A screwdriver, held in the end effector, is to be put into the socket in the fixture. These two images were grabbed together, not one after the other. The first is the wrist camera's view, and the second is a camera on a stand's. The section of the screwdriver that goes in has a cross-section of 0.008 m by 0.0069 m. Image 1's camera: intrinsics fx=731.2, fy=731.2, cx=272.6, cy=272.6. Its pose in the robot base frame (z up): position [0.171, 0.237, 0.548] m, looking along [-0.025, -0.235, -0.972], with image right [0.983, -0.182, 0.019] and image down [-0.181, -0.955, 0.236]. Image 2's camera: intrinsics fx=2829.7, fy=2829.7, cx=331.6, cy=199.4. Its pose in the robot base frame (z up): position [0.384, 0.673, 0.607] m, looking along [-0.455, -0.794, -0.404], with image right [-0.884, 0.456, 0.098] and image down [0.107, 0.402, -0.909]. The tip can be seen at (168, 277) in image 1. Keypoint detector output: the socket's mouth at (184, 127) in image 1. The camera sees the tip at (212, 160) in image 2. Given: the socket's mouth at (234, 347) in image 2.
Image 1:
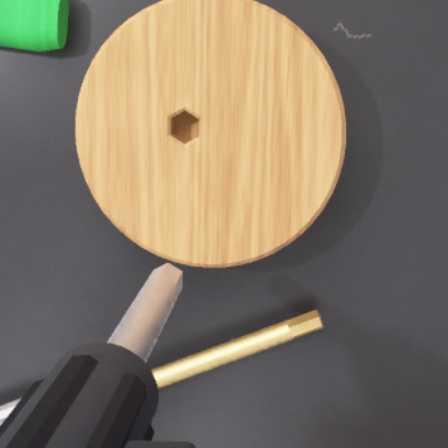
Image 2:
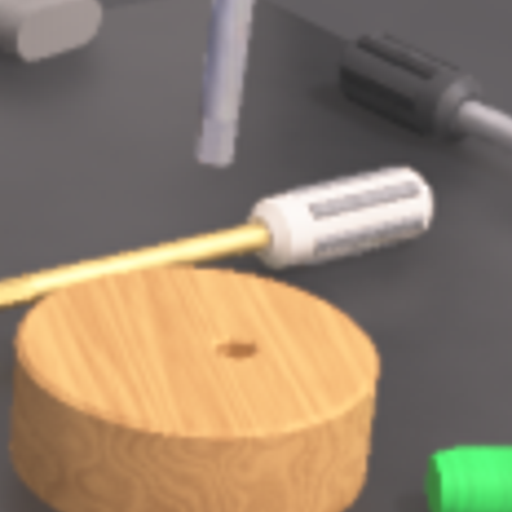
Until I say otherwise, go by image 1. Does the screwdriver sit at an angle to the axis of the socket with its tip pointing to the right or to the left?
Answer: right

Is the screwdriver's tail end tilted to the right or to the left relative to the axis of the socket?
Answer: left

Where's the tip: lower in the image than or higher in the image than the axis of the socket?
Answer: lower

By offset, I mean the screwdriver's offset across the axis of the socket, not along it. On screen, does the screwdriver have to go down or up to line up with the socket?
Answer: Up

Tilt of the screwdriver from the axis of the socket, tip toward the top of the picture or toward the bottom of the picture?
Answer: up
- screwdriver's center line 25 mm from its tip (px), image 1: (147, 316)
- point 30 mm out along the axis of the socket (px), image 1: (171, 133)
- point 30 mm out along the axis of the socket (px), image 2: (247, 209)
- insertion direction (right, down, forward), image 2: [-0.10, 0.91, 0.40]
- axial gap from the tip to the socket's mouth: 25.1 mm
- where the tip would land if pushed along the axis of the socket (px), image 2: (203, 271)
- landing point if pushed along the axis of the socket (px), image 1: (179, 255)

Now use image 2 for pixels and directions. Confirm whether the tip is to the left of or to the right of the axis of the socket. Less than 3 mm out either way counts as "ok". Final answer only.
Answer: left

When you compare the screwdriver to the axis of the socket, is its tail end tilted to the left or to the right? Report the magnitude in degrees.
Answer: 2 degrees right

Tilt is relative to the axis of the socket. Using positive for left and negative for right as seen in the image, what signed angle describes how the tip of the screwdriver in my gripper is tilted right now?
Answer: 2°
